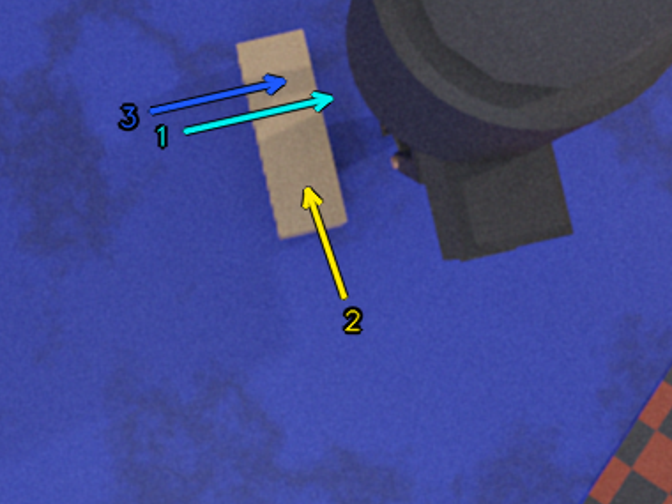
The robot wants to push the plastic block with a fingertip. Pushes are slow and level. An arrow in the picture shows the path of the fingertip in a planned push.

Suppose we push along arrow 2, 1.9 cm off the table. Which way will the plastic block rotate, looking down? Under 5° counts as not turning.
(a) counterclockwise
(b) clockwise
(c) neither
c
